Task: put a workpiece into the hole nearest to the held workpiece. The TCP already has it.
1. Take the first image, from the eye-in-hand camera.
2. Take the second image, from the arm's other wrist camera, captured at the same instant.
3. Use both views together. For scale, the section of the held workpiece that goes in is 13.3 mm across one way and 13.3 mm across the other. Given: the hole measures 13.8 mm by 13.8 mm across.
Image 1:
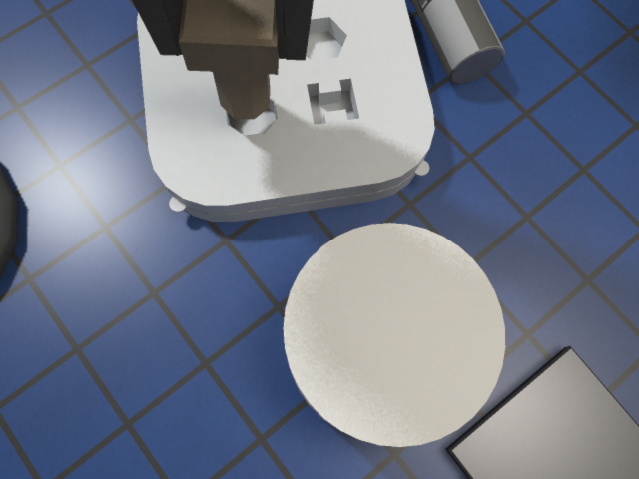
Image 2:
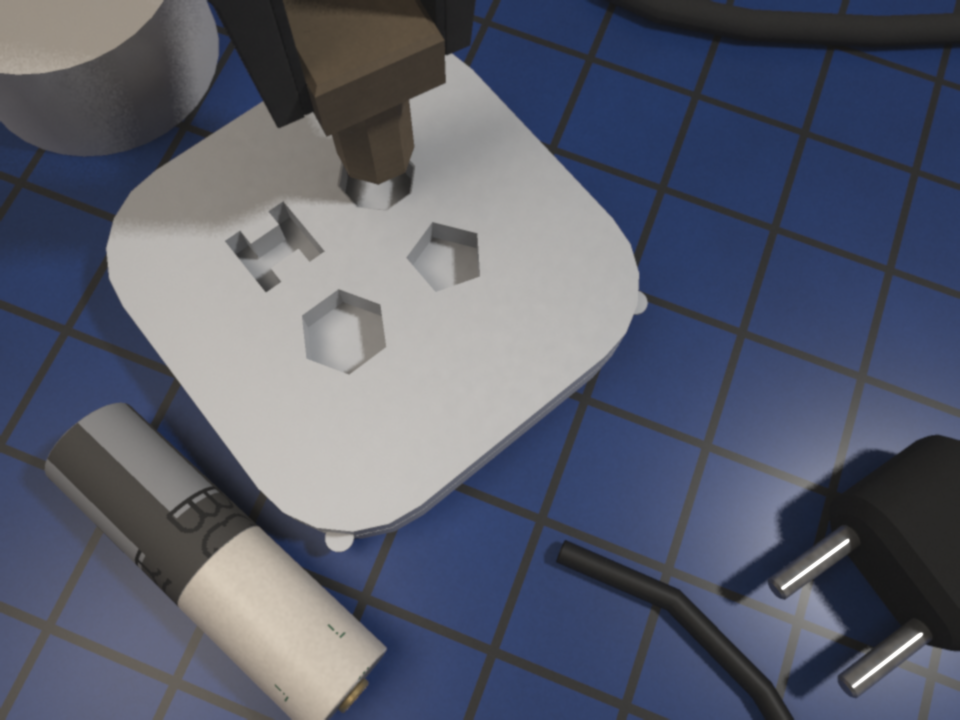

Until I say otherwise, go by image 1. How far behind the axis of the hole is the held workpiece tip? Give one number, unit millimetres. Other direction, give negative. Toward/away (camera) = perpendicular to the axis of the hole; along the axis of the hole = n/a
0

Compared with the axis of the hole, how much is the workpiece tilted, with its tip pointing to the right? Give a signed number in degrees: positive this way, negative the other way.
-1

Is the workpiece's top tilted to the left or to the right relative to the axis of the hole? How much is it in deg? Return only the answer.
1° right

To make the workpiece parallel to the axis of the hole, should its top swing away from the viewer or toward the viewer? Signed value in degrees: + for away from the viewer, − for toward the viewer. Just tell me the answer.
0
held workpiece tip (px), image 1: x=245, y=97
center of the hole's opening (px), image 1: x=251, y=112
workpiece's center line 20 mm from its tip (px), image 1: x=238, y=52
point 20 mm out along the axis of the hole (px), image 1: x=244, y=71
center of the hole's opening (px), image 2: x=376, y=175
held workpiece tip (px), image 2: x=375, y=150
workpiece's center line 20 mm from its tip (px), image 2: x=362, y=85
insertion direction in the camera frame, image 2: [-0.03, 0.29, 0.96]
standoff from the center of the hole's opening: 8 mm
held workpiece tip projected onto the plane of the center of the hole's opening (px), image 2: x=379, y=172
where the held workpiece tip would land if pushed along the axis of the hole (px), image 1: x=248, y=112

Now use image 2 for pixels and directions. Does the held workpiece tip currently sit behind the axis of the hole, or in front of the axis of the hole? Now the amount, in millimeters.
1 mm behind

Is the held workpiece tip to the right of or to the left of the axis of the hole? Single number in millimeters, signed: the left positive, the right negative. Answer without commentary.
-1

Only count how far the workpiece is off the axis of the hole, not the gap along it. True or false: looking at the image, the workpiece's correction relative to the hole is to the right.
False
